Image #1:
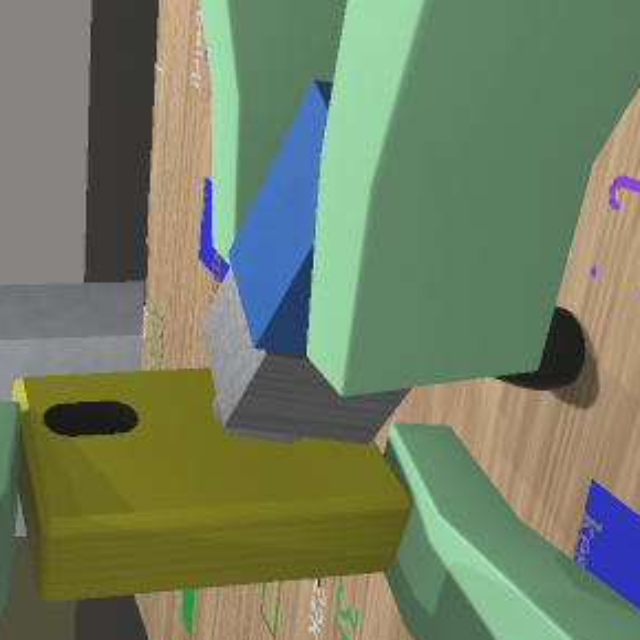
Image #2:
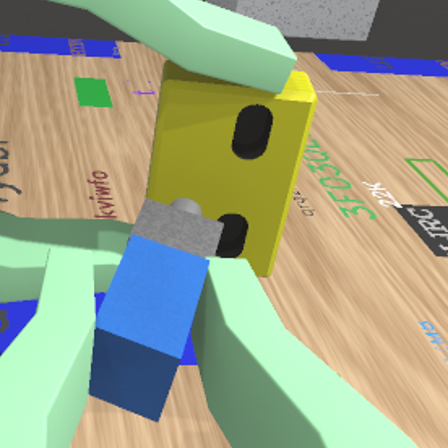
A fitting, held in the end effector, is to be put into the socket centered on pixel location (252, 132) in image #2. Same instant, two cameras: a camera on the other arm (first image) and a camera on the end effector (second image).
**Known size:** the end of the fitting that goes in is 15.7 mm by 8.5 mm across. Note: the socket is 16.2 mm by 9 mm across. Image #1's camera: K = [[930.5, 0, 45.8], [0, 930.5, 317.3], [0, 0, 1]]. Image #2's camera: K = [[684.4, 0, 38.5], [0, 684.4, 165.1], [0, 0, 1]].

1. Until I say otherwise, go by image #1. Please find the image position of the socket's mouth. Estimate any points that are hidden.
(91, 418)
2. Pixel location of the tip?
(259, 419)
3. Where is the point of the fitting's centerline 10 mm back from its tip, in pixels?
(285, 376)
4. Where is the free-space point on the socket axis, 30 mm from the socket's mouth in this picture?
(105, 261)
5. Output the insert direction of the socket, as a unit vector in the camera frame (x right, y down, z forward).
[-0.05, 0.84, 0.54]
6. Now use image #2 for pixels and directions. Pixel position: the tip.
(183, 219)
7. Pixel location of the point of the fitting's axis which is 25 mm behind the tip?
(158, 286)
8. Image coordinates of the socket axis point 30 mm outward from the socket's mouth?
(265, 195)
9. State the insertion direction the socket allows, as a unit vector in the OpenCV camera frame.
[0.17, -0.50, 0.85]
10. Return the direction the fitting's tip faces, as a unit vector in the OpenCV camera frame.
[0.38, -0.59, 0.71]
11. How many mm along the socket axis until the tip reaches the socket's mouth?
9.5 mm
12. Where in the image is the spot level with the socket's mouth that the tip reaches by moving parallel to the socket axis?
(182, 199)
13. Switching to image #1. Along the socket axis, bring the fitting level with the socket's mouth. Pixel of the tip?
(248, 466)
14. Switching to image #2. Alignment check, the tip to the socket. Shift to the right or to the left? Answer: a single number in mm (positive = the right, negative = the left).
19.5
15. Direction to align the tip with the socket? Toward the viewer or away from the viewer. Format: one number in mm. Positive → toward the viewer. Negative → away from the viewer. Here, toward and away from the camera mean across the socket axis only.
18.5
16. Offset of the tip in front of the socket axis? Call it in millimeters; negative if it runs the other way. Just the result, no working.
-18.5
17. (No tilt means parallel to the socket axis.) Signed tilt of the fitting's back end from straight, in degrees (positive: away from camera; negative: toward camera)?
+6°
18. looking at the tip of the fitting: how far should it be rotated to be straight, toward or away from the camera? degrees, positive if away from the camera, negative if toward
+6°
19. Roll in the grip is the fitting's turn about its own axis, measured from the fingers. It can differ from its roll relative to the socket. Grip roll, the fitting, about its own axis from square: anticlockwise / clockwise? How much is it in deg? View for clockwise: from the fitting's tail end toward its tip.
Clockwise, 2 deg
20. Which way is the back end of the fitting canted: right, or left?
It's canted left.
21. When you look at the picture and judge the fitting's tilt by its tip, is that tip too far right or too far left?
The tip is too far right.
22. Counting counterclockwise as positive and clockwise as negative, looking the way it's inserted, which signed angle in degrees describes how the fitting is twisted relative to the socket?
-5°
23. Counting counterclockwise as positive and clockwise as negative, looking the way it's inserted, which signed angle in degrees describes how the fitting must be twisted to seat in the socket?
5°
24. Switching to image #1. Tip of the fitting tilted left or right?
Left
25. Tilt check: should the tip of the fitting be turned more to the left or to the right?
right
